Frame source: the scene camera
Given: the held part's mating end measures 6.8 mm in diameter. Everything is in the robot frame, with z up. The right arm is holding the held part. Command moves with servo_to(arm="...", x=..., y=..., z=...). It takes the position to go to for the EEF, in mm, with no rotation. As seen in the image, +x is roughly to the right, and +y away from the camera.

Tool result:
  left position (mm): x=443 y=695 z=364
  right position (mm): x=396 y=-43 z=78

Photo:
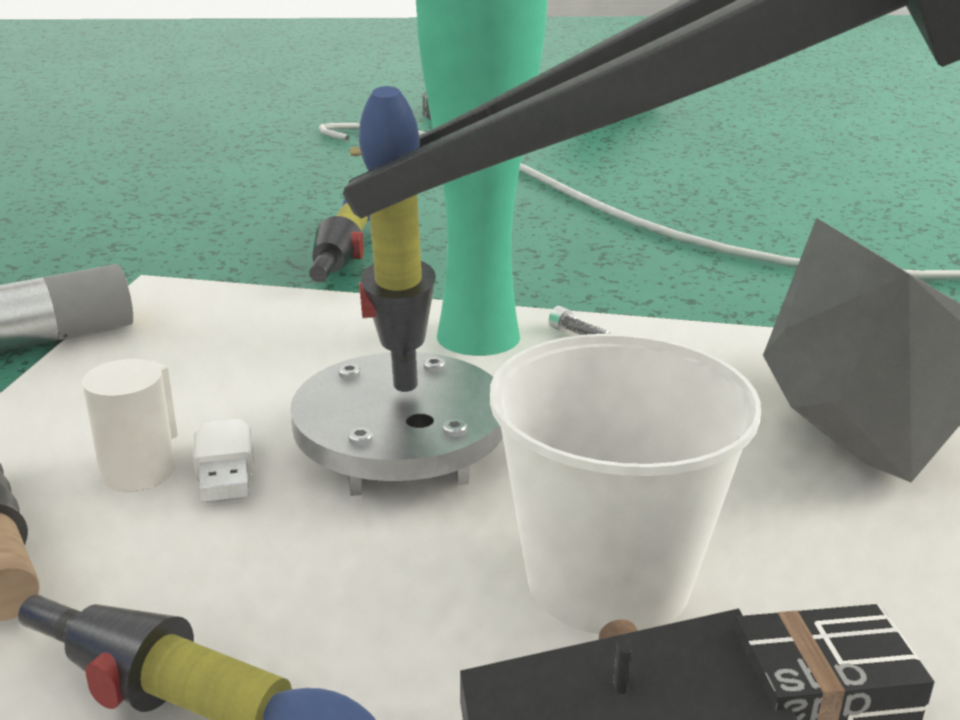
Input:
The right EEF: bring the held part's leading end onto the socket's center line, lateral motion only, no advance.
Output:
servo_to(arm="right", x=401, y=-58, z=78)
